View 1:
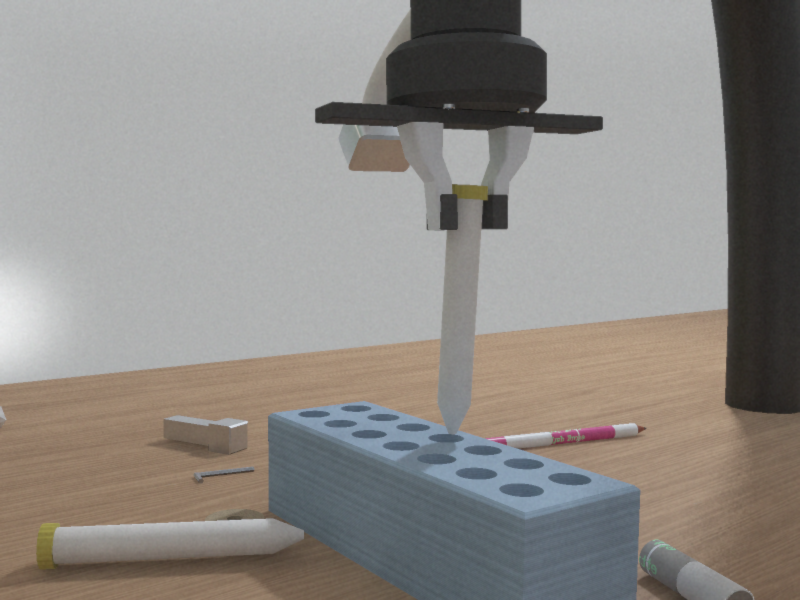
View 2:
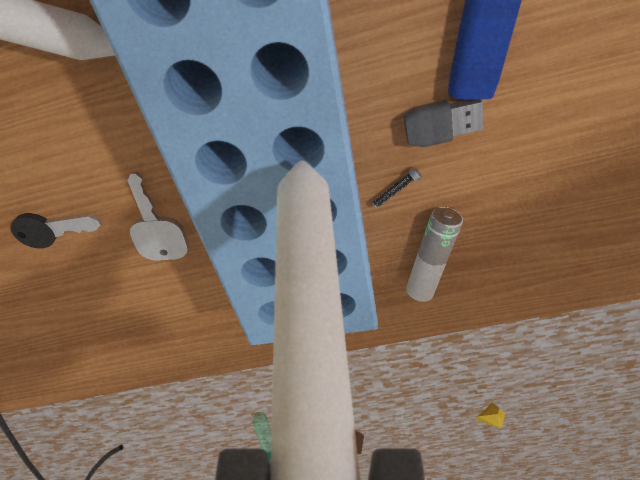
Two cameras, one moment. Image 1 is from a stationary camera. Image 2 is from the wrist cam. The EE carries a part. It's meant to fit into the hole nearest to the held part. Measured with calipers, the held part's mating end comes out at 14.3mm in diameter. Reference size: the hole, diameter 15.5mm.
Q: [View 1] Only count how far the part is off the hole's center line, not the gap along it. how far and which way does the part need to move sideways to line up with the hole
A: 2.6 mm left

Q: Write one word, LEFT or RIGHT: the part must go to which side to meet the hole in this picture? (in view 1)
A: LEFT

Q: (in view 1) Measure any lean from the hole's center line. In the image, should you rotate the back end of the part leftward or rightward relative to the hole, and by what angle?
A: Leftward, 2°

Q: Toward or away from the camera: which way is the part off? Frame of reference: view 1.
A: Toward the camera

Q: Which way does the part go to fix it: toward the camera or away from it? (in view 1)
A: Away from the camera, 2.7 mm.

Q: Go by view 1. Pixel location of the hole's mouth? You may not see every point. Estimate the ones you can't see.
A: x=446, y=438

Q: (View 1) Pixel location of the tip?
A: x=452, y=433

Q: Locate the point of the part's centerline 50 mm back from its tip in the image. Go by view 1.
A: x=459, y=317

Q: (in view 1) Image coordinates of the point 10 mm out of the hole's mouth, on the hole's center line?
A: x=446, y=415

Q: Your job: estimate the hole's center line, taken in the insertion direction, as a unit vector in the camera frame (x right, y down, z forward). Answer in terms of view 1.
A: [-0.01, 1.00, 0.09]

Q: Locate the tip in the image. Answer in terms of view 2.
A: x=302, y=165

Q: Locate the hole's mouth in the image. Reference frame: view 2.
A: x=298, y=150

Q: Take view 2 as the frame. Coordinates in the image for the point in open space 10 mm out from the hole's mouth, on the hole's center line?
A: x=298, y=168

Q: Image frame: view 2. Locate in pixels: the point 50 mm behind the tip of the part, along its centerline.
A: x=307, y=293

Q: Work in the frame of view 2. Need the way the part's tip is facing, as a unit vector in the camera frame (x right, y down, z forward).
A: [-0.05, -0.68, 0.73]

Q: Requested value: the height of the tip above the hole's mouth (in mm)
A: 2.9 mm

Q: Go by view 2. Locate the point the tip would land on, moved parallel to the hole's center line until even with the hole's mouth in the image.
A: x=302, y=160

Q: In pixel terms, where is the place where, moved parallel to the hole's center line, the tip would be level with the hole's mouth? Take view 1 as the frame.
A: x=452, y=439
